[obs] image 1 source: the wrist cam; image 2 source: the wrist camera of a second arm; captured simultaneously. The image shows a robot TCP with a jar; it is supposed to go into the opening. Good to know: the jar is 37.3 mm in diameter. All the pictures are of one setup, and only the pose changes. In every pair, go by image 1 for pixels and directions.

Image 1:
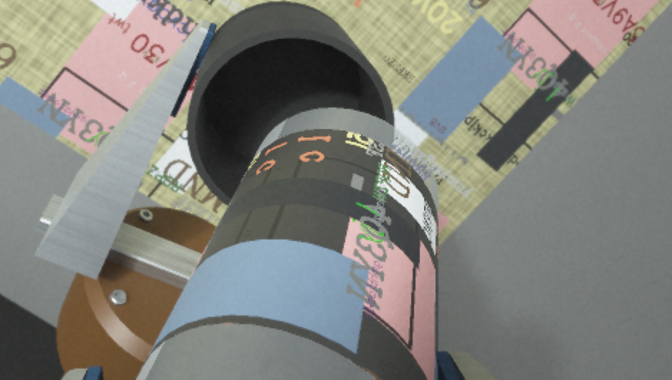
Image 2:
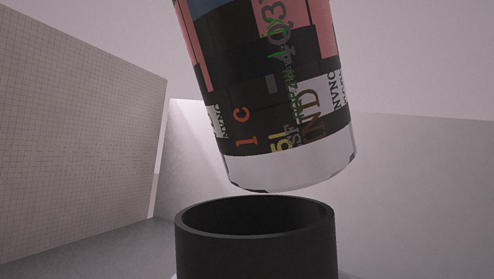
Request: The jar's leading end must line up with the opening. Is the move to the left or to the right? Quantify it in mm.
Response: 7.5 mm left

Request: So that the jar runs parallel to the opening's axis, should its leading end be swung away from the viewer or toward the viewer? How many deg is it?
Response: 3° away

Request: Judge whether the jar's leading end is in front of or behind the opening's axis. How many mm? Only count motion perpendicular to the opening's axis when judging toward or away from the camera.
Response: 9.2 mm behind
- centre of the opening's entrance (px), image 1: [290, 130]
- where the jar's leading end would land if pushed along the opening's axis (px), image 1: [333, 158]

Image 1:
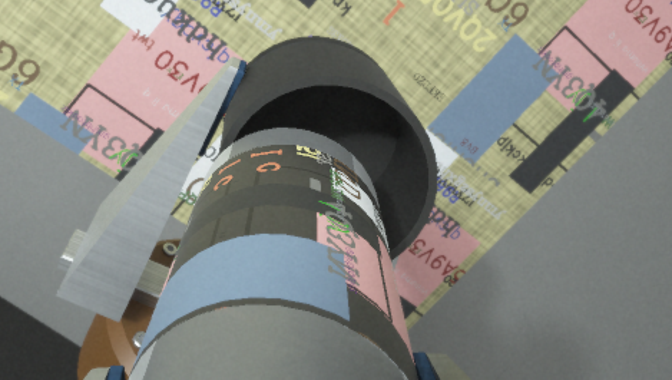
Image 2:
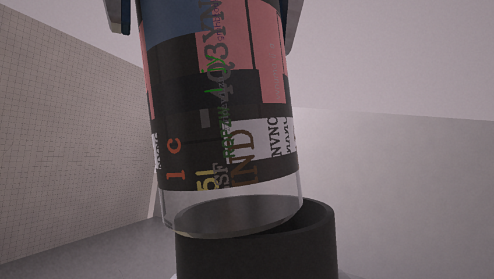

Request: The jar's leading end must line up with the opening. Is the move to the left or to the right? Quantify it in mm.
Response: 8.7 mm right

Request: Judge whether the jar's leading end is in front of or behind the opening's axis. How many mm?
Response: 3.9 mm behind
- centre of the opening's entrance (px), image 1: [325, 182]
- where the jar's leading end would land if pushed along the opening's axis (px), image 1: [287, 204]

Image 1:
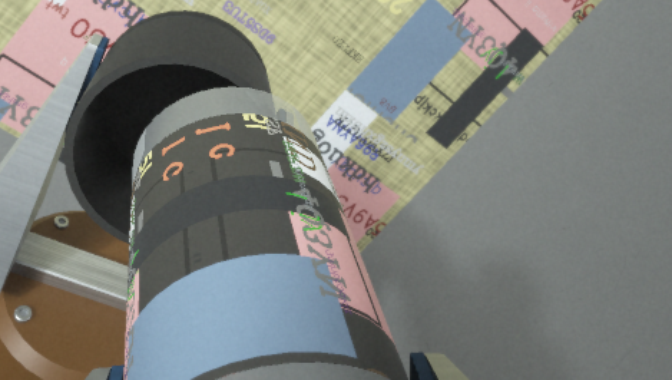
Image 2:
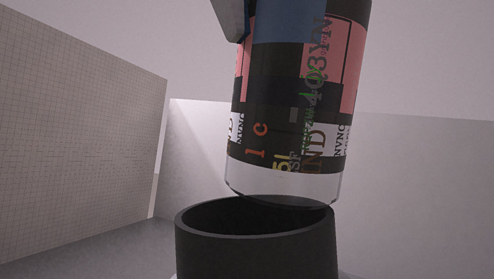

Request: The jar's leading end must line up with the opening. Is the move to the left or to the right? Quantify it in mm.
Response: 10.6 mm left

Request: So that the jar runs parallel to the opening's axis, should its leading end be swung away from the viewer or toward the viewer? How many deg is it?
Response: 11° away

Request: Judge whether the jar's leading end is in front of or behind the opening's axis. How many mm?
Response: 3.3 mm in front
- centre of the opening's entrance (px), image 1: [174, 159]
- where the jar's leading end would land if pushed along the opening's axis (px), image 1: [225, 148]

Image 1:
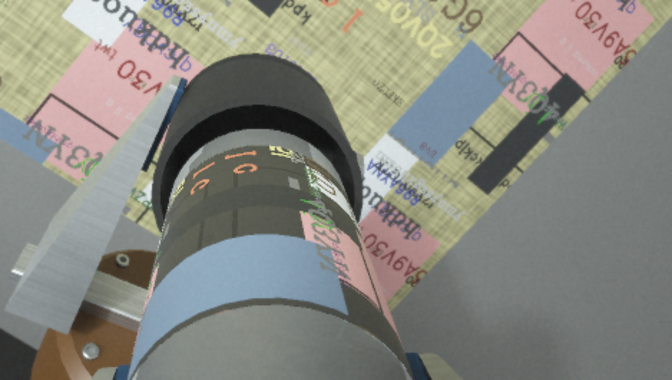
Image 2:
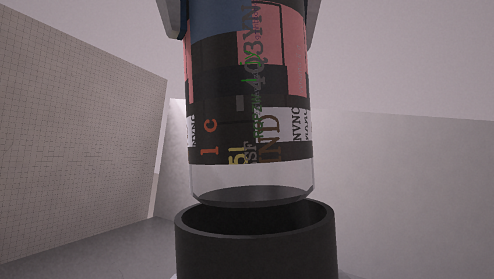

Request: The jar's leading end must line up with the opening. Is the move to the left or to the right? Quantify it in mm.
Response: 0.0 mm

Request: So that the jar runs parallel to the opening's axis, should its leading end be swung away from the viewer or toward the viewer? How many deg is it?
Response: 0°

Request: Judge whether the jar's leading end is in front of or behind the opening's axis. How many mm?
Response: 0.0 mm
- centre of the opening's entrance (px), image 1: [257, 197]
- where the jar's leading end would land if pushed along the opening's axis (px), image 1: [257, 197]
